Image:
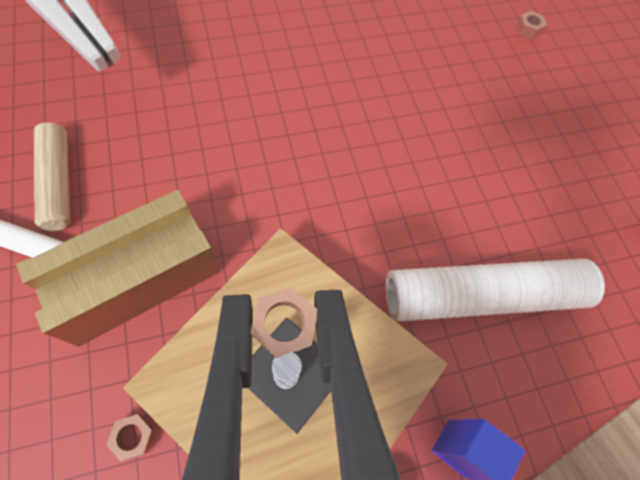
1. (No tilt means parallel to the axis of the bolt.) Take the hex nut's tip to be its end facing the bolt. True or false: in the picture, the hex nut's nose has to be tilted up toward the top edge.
False

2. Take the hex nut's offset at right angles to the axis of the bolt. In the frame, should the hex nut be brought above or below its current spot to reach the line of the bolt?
Below

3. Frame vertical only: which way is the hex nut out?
Toward the top

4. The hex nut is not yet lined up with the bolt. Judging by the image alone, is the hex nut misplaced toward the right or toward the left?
Toward the left

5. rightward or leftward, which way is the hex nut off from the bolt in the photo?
leftward
